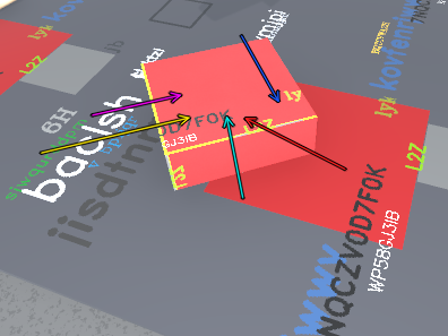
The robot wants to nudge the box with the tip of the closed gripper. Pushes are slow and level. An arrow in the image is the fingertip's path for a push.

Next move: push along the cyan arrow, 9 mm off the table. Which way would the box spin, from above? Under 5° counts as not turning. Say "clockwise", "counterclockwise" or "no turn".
no turn
